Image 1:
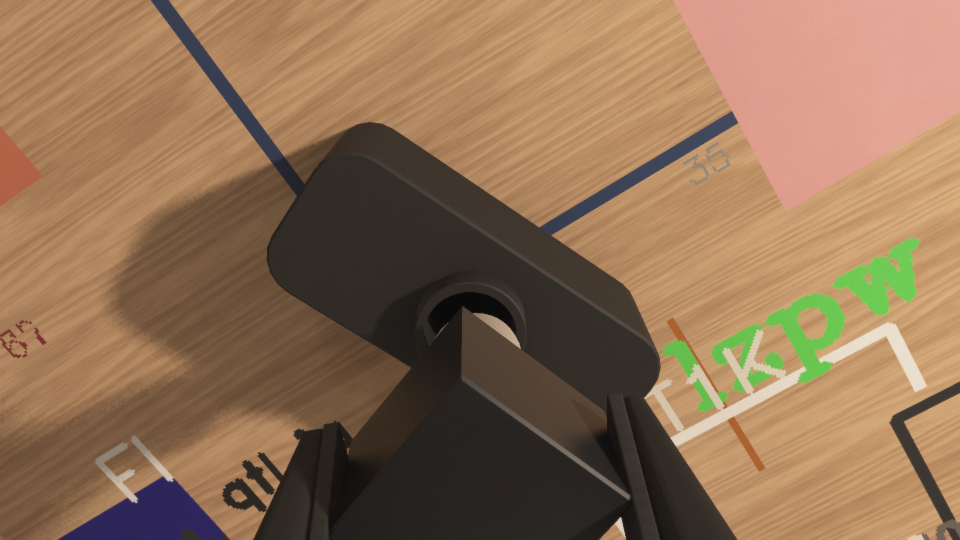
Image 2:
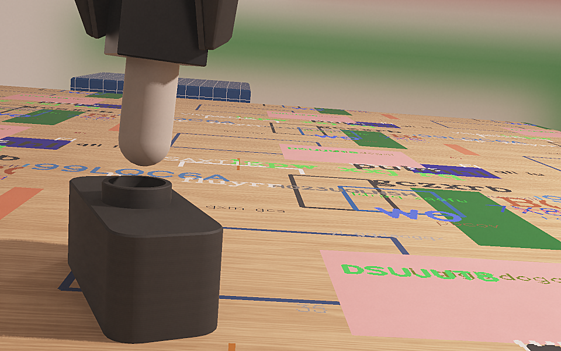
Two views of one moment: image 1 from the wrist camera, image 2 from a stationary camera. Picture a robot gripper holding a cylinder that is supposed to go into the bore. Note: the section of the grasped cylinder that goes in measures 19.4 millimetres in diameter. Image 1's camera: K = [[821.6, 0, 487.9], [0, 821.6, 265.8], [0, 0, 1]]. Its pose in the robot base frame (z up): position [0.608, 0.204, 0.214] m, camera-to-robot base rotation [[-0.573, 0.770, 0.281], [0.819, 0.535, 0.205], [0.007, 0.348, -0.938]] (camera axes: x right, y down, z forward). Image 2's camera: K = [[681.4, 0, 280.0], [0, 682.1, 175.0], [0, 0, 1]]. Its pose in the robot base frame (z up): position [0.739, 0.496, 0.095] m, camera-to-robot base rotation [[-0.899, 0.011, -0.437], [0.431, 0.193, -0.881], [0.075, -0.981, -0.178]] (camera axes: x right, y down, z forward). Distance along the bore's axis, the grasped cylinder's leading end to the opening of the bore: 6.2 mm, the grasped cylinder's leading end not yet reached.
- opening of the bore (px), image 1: (470, 334)
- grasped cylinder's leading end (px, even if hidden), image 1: (475, 342)
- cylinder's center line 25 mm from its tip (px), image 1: (476, 390)
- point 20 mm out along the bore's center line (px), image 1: (469, 376)
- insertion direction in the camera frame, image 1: [-0.01, -0.35, 0.94]
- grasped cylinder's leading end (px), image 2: (142, 165)
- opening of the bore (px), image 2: (137, 181)
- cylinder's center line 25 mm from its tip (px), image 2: (149, 98)
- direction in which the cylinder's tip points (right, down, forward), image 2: [-0.13, 0.98, 0.12]
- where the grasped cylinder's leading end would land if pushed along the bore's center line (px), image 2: (141, 181)
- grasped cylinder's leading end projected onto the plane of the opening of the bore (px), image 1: (475, 330)
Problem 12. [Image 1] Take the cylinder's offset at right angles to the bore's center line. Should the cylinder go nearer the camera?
No
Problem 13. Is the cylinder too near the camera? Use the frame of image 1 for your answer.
Yes
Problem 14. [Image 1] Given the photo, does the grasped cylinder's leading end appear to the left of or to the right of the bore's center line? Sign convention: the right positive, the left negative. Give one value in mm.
1
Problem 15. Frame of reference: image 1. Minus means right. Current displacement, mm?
-1 mm
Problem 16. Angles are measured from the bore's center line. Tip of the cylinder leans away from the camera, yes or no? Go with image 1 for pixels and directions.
Yes
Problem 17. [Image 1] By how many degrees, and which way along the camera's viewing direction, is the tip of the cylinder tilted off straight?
4° away from the camera
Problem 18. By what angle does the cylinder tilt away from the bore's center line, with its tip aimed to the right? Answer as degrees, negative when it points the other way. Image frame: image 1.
-1
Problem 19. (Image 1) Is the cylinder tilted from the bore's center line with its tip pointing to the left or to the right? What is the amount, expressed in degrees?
1 deg left
